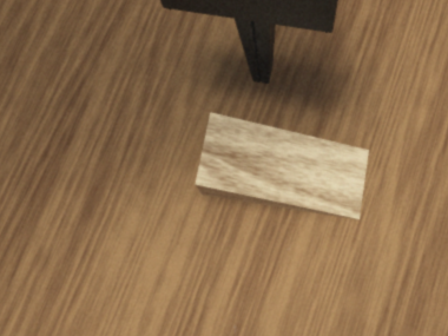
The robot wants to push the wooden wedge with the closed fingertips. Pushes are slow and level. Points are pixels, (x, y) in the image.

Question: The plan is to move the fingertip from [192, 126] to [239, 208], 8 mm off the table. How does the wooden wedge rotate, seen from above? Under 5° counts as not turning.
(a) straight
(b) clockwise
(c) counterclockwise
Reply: c
